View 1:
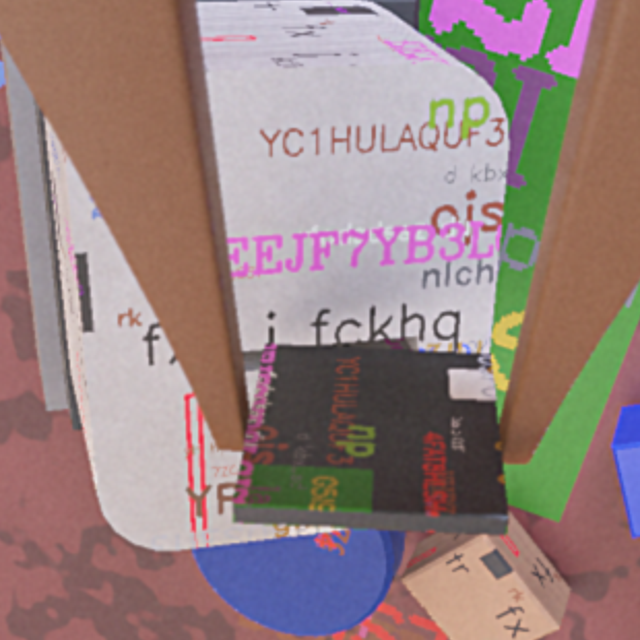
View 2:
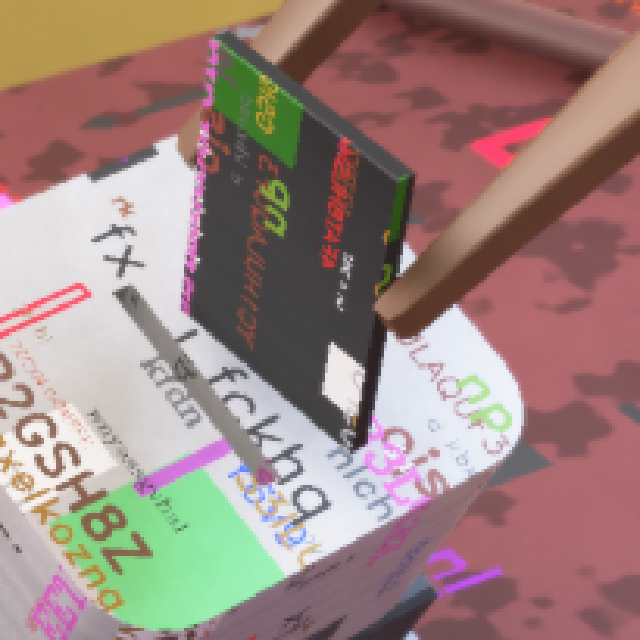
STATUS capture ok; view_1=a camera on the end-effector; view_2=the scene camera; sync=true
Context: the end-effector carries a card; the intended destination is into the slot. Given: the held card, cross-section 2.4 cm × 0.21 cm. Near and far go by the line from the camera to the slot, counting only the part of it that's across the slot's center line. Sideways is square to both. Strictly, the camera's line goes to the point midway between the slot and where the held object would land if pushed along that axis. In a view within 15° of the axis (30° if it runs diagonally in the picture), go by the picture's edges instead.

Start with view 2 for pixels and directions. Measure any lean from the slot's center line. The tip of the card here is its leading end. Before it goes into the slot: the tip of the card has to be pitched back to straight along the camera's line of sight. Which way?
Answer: Away from the lens
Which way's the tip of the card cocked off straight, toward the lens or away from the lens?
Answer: Toward
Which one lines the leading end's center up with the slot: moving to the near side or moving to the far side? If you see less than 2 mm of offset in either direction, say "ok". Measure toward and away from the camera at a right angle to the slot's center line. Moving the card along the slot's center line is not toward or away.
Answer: ok
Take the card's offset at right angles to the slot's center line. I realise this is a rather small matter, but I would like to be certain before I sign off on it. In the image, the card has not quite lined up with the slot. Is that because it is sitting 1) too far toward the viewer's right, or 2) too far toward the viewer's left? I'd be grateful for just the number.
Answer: 1
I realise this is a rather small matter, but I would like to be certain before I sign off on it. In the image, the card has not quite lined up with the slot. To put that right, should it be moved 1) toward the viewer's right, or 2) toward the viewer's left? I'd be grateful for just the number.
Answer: 2
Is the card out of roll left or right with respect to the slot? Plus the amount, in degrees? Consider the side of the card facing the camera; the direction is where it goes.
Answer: 0°
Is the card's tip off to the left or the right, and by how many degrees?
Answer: The right, 16°
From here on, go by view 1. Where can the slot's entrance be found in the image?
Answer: [313, 355]
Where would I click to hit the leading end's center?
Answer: [377, 356]
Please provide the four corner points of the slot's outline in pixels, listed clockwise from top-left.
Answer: [204, 354], [418, 335], [417, 356], [204, 375]
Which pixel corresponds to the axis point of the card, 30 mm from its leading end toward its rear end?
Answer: [370, 508]
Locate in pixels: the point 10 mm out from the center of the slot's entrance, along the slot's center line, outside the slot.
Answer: [336, 394]
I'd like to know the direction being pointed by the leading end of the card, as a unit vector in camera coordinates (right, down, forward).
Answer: [0.04, -0.59, 0.81]
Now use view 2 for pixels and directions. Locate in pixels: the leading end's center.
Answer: [271, 377]
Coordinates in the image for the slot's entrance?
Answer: [195, 383]
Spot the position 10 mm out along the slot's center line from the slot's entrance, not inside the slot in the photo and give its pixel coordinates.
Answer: [227, 325]
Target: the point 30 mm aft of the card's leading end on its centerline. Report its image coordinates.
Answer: [308, 120]
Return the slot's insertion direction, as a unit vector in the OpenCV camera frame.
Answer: [-0.26, 0.52, 0.81]
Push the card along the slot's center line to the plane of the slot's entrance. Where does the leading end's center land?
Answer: [248, 416]
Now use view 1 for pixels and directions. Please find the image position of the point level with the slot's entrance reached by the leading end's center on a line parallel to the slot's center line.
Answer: [360, 330]
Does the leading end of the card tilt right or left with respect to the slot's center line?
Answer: Right
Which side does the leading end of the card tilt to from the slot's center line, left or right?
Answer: Right
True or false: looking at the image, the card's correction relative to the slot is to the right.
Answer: False
